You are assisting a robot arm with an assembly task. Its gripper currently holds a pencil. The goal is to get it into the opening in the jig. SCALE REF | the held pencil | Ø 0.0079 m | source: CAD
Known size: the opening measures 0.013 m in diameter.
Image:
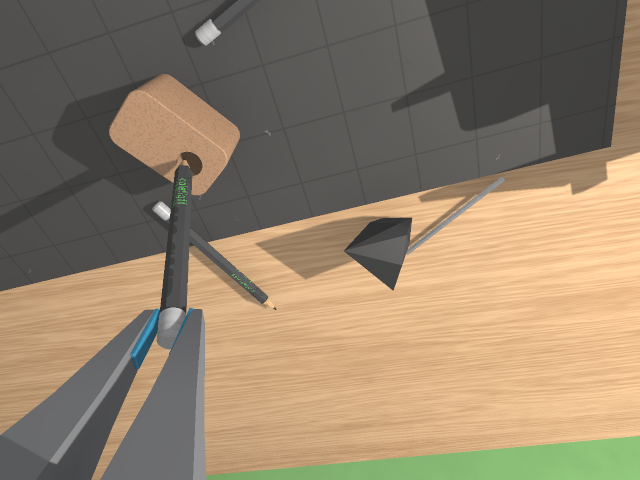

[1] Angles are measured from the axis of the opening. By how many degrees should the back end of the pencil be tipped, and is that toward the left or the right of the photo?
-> 12.6°, toward the left.

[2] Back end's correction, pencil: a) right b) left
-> b

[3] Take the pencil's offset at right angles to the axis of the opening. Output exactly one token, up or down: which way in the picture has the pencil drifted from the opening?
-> up

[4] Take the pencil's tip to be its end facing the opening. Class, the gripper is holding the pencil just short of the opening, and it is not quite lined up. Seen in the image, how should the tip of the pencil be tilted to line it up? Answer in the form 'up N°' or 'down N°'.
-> down 6.8°

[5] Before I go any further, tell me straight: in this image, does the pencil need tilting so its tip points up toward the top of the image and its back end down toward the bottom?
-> No
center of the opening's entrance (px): (189, 164)
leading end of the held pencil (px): (184, 158)
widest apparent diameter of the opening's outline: 28 px
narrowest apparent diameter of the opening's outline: 23 px
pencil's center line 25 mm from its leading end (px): (182, 185)
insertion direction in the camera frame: [0.01, -0.54, 0.84]
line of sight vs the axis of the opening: 28.4°
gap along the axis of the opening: 1.3 mm
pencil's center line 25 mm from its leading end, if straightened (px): (168, 180)
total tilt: 14.3°
